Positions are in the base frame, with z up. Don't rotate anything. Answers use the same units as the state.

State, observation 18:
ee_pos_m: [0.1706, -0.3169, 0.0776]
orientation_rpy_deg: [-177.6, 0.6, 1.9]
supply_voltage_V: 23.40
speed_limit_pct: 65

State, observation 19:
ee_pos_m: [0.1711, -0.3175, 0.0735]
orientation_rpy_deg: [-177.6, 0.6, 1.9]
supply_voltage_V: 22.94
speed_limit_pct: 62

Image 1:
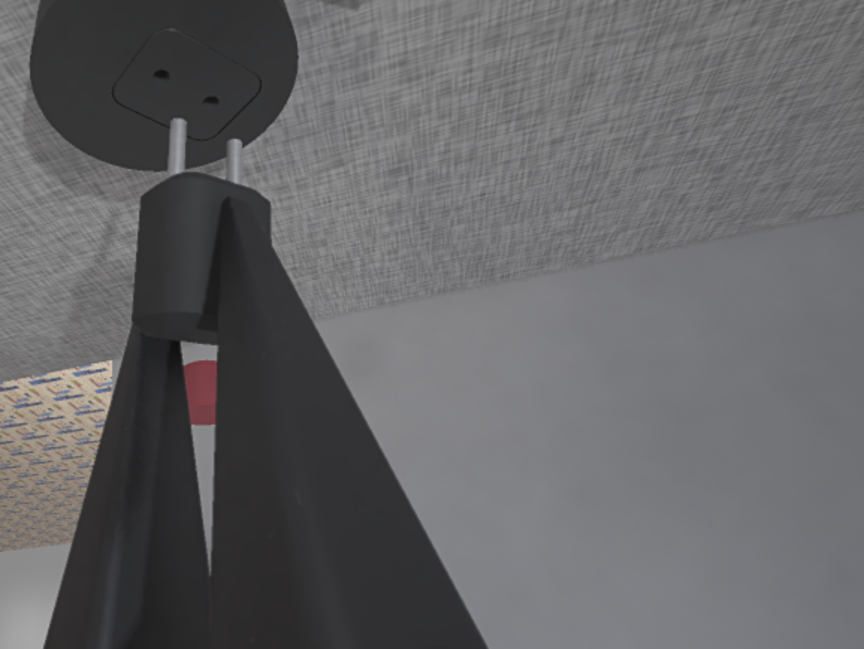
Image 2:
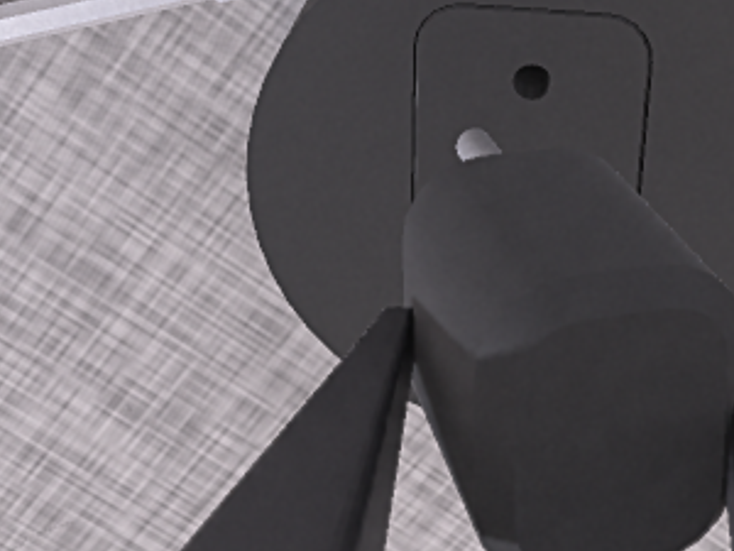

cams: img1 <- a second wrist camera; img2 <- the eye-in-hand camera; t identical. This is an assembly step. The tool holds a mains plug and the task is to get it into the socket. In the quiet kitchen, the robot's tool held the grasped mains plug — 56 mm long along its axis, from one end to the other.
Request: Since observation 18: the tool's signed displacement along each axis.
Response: [0.0005, -0.0006, -0.0041]
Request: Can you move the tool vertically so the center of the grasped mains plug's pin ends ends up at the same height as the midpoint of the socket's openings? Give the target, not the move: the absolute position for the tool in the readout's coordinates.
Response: [0.1711, -0.3175, 0.0501]
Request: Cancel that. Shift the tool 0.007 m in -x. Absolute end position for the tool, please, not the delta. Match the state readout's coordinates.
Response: [0.1641, -0.3175, 0.0735]
